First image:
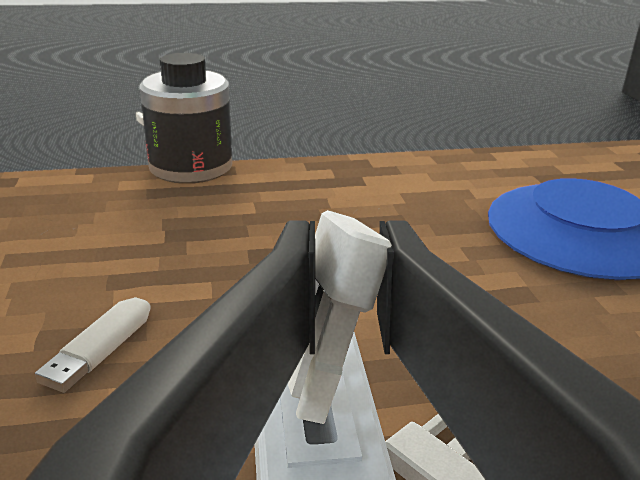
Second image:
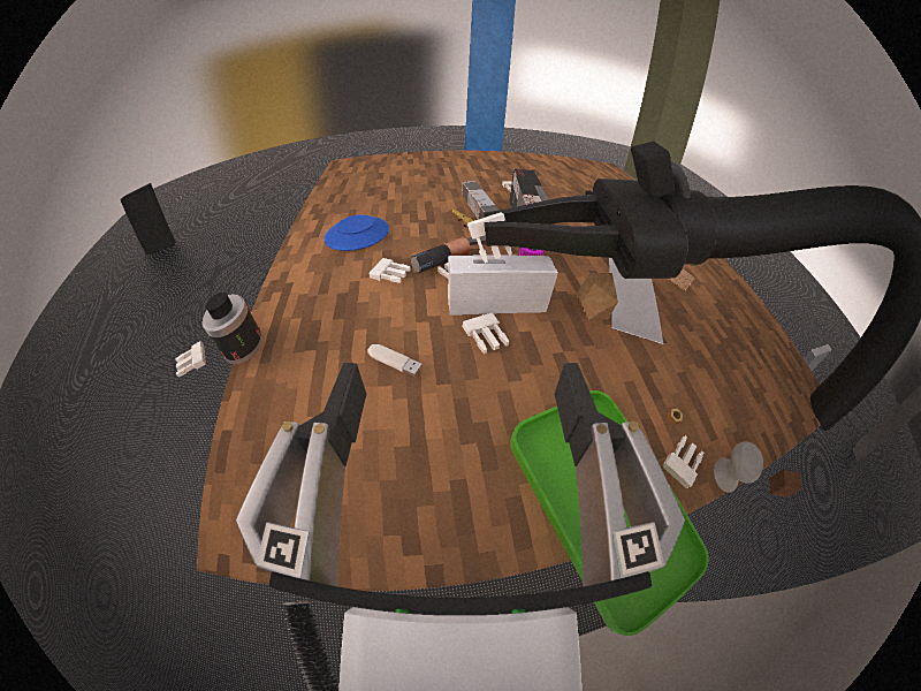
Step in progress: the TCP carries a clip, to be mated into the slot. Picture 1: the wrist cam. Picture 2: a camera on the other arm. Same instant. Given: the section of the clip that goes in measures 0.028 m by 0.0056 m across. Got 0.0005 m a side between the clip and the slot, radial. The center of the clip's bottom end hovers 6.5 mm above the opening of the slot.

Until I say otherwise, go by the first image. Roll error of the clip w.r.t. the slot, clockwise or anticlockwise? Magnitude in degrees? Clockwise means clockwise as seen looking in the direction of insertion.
1° clockwise
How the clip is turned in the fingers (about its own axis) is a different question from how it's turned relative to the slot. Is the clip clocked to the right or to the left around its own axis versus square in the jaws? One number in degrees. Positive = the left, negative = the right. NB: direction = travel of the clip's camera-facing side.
-11
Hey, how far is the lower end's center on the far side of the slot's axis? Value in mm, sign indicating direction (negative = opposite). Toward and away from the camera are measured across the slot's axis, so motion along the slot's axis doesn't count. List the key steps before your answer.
The first image: lower end at [301, 394], slot at [313, 394]
The second image: lower end at [498, 257], slot at [489, 261]
Let g be the gap along the axis, d the offset away from the first image's camera, and s the offset to the right in the first image
s ≈ -2.7 mm
In the first image it looks -0.2 mm out along the axis: 0.73 g + 0.69 d + 0.01 s = -0.2
In the second image it looks 7.3 mm across the axis (right is positive): -1.0 d - 0.1 s = 7.3
Solving: g = 6.4 mm, d = -7.0 mm
=> -7.0
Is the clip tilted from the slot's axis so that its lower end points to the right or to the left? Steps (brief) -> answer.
Lower end at [301, 394]
30 mm back along its center line: [343, 259]
If it were straight, that would be at [303, 275]
The difference has a component of 41.5 px to the right
At about 5.1 px/mm, that's 41.5 / 5.1 = 8.1 mm
Its top leans asin(8.1 / 30) = 16° that way, so its lower end points to the left
=> Left
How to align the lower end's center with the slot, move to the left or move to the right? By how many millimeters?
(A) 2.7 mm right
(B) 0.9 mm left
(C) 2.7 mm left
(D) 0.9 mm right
A
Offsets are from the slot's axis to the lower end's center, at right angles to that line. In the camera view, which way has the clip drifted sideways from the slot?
To the left
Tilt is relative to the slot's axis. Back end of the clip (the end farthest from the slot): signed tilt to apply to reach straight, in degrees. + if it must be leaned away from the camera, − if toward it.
-23°
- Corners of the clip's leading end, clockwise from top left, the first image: [281, 370], [304, 375], [325, 424], [297, 418]
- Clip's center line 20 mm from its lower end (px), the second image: [491, 237]
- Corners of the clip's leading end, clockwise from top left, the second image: [484, 261], [510, 252], [512, 254], [484, 263]
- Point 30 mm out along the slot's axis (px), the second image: [492, 233]
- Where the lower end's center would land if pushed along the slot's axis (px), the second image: [497, 263]
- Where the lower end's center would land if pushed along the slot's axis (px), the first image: [301, 417]
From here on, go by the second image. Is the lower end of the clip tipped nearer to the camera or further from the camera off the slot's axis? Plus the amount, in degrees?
14° nearer
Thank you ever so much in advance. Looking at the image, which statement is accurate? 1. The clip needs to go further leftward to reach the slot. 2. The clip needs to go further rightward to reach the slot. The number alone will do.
1
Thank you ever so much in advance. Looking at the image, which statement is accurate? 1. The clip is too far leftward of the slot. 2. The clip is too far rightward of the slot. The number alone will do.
2
